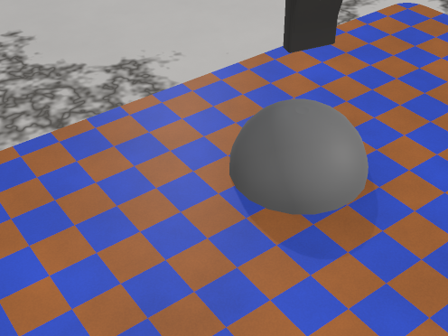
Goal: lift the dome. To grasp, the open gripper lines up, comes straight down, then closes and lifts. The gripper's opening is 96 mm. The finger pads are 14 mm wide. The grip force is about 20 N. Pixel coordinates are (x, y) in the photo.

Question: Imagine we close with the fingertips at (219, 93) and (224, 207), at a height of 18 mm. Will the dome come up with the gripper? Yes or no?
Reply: No
